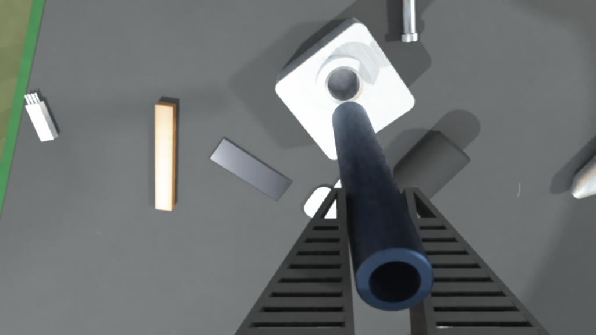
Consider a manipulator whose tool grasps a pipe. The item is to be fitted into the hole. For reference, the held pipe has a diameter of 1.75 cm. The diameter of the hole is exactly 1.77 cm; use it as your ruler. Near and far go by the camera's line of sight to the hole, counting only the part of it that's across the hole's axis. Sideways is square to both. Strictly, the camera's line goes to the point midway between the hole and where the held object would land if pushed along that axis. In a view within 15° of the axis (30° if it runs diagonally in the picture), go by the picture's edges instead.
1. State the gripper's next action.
Shift the pipe 3.1 mm right and 8.4 mm towards the camera. Then slide it straight in.
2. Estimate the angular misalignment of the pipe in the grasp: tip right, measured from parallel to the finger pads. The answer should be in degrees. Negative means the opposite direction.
1
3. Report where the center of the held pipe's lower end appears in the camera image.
[349, 119]
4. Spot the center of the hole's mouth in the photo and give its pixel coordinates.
[343, 85]
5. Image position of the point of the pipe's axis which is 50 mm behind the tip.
[360, 159]
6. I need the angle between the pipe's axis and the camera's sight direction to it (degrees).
18°
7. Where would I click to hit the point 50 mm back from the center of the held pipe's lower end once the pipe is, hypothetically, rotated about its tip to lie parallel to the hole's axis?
[363, 160]
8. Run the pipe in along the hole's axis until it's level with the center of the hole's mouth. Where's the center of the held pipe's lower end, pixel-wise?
[343, 101]
